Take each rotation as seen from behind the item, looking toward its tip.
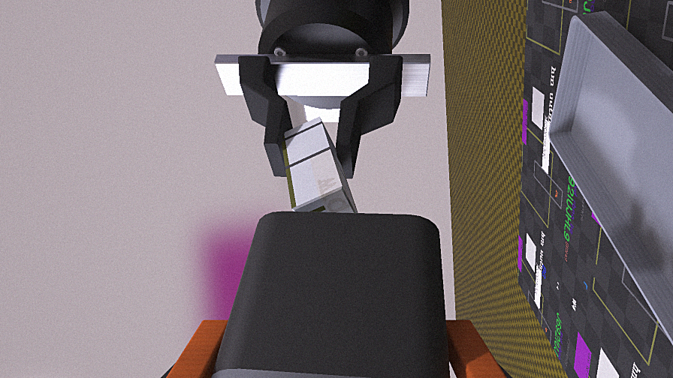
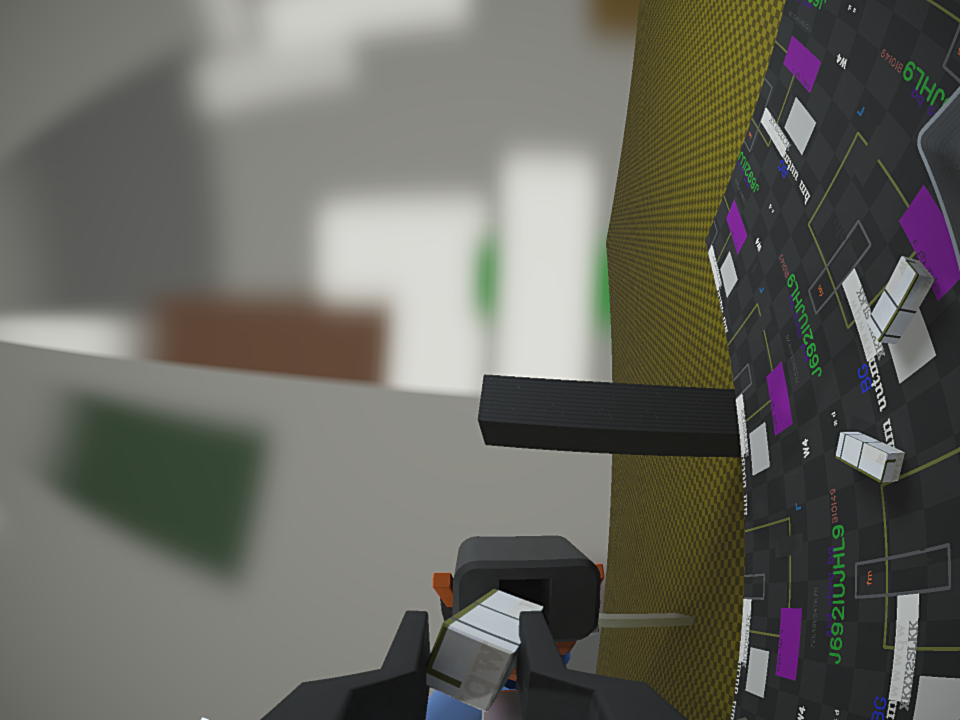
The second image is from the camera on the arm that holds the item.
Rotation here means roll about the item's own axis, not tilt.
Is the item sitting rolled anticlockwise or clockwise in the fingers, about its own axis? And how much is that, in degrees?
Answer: 20° clockwise

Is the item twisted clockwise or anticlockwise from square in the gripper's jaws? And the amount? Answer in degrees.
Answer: 20° clockwise

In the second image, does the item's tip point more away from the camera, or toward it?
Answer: Away
